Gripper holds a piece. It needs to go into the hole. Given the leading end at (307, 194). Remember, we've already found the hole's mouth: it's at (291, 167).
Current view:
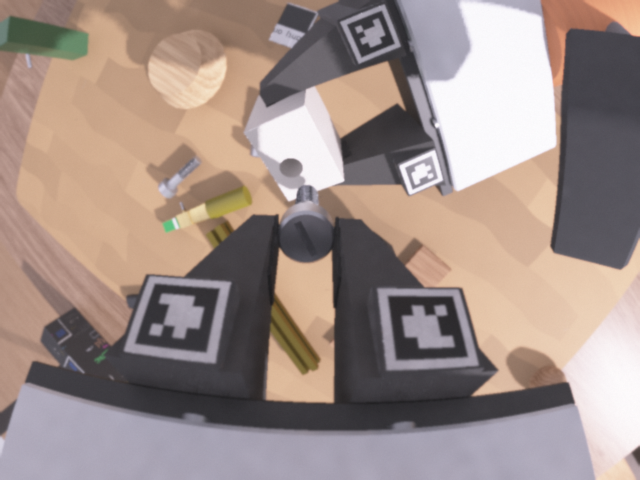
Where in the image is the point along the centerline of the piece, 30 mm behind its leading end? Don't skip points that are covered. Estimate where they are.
(306, 225)
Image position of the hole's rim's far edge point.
(290, 177)
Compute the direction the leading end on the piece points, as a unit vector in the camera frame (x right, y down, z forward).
[-0.03, -0.41, 0.91]
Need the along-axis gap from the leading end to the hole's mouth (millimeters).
5.3 mm
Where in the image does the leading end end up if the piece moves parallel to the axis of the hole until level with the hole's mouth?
(307, 185)
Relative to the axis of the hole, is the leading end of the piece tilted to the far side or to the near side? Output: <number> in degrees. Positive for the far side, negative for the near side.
21
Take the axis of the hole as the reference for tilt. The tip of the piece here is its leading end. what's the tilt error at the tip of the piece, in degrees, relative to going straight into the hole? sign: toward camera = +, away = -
-21°
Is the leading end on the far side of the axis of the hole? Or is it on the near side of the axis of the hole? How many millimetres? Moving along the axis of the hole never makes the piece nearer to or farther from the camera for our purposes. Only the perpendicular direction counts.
far side, 7.4 mm
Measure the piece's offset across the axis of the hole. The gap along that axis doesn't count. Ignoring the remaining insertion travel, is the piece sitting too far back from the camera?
Yes.
